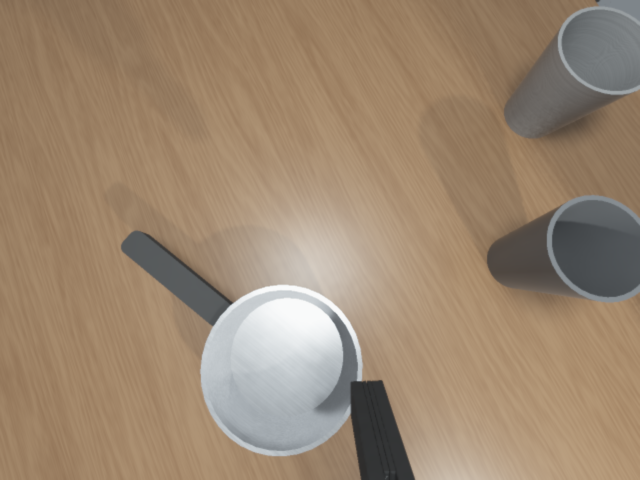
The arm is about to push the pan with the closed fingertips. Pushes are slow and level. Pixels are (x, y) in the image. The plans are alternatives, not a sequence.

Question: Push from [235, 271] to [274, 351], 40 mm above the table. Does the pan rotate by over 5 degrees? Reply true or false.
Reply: false

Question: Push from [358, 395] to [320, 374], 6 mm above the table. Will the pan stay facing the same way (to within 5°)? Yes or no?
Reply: Yes

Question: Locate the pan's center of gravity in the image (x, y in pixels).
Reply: [278, 353]

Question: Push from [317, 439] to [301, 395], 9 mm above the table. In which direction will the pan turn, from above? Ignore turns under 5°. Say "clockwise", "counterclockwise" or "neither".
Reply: neither

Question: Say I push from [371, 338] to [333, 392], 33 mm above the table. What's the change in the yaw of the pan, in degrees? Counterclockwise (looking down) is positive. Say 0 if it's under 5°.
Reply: -28

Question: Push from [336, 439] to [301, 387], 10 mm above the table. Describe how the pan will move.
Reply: It slides along with almost no turn.

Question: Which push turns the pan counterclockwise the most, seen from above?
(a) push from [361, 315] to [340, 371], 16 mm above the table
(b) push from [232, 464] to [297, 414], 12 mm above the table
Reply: (b)

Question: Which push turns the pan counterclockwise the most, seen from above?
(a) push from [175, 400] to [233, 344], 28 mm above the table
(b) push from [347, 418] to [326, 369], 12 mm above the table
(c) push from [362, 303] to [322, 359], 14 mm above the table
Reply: (b)
